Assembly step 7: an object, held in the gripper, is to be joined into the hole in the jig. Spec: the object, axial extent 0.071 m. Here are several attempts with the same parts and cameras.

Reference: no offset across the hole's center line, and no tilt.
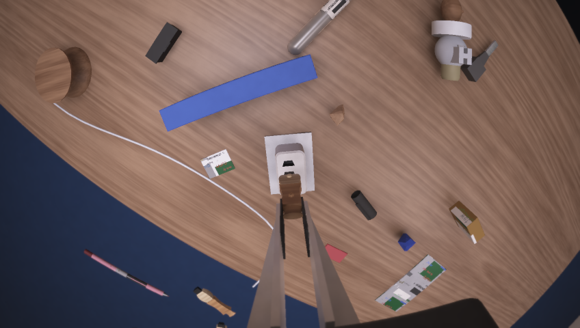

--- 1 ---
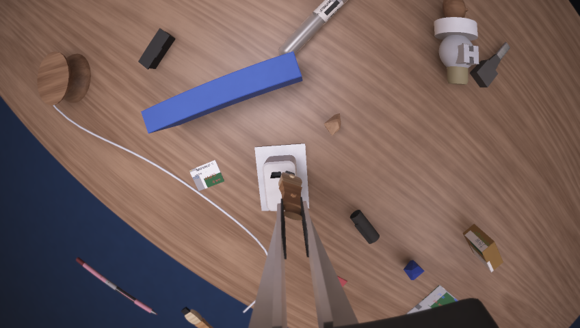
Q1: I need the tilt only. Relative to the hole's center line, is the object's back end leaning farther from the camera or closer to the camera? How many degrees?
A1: 5.1° farther

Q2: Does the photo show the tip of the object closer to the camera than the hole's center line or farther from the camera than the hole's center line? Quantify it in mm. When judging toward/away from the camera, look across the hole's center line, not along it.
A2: 4.3 mm closer

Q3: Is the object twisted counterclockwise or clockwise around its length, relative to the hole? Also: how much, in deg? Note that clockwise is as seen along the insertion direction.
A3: 25.0° clockwise

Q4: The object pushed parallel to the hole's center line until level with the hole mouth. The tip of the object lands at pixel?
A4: (289, 173)

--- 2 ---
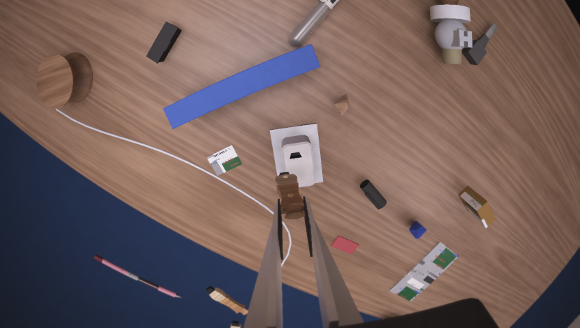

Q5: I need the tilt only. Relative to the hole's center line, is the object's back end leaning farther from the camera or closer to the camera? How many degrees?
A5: 0.1° closer

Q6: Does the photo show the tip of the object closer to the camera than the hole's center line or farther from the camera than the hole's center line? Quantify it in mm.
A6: 6.9 mm farther

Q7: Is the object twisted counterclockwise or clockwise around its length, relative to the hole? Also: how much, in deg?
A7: 3.3° clockwise

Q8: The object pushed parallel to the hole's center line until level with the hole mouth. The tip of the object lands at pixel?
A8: (283, 163)

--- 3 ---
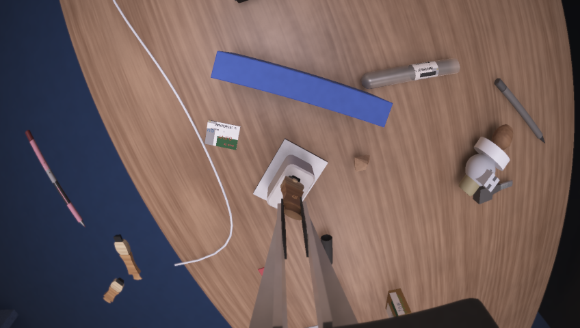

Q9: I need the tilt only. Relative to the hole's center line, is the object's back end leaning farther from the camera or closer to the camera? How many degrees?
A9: 5.5° closer

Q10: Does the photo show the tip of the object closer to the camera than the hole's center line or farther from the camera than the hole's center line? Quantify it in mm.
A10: 1.7 mm closer

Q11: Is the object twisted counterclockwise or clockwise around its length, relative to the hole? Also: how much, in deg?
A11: 2.5° counterclockwise

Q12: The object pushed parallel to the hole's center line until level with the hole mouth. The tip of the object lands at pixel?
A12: (292, 178)

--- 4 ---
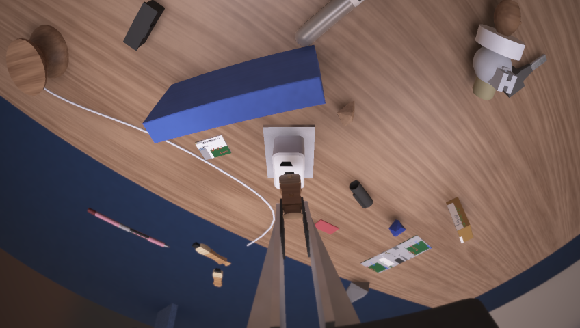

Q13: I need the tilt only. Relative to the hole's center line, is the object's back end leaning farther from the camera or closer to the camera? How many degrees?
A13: 21.4° closer

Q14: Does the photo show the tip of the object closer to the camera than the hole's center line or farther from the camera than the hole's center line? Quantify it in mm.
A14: 0.1 mm farther

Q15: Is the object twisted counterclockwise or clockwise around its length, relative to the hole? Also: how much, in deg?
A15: 1.9° counterclockwise

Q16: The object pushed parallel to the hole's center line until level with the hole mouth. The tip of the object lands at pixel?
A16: (289, 164)

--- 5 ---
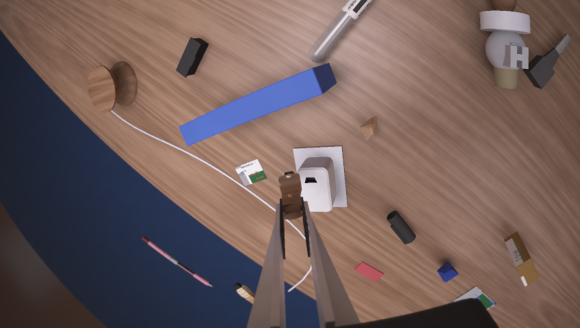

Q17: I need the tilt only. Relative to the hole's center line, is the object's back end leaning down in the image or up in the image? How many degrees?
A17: 3.6° up

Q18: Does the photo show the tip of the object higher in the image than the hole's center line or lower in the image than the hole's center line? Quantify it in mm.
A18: 9.4 mm higher

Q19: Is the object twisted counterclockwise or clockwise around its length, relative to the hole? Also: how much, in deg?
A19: 1.7° counterclockwise

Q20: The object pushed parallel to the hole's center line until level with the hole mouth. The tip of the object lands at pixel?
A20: (293, 168)

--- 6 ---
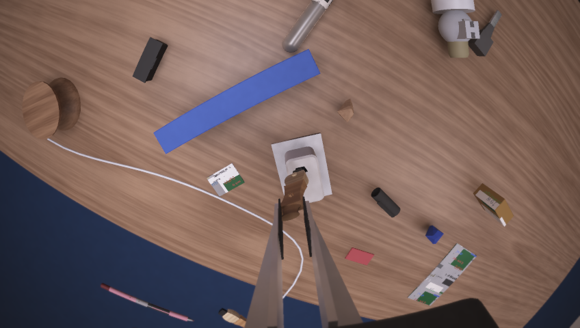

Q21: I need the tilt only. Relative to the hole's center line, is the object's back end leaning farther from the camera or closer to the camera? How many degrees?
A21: 1.0° farther

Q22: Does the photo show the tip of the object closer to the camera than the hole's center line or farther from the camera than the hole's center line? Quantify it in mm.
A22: 1.2 mm closer

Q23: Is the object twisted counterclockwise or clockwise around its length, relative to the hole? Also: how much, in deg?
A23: 12.0° counterclockwise

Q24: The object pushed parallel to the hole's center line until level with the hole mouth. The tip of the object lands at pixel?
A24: (297, 169)
